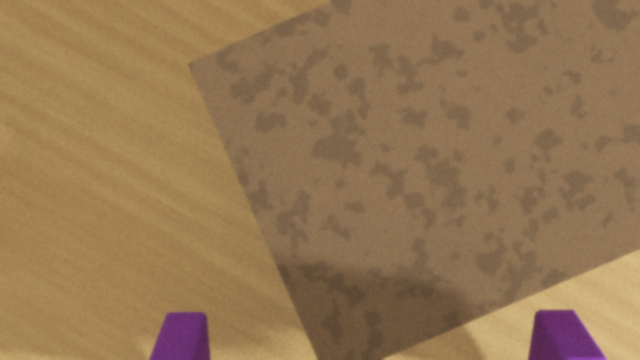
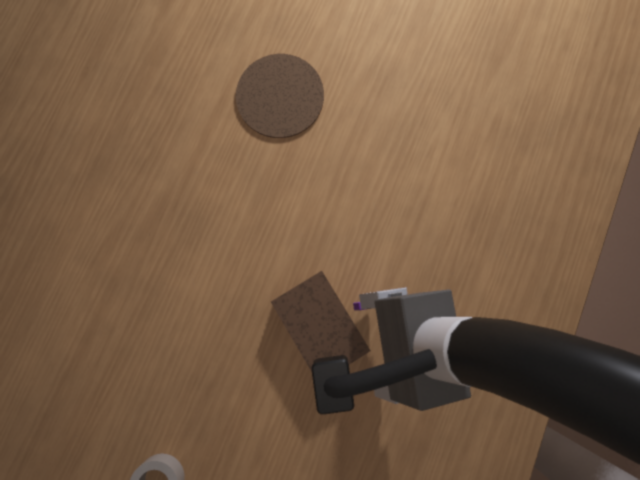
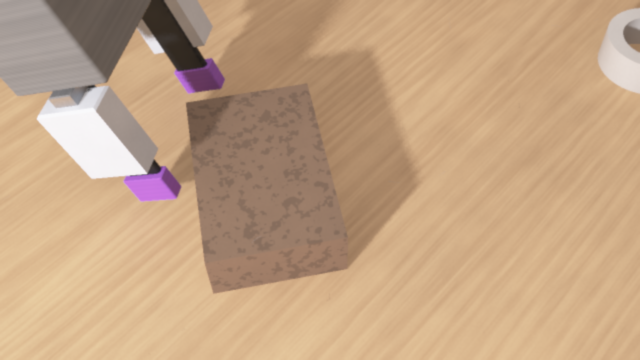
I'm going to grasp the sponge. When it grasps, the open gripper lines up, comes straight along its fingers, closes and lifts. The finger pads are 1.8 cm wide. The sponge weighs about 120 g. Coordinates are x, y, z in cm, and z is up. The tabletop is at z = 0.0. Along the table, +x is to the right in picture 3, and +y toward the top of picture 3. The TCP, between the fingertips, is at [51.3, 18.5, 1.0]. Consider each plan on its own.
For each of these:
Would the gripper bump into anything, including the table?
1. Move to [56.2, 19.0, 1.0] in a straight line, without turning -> Yes.
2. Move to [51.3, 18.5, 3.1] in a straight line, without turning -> No.
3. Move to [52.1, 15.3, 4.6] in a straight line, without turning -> No.
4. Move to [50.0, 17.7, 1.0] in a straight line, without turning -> No.
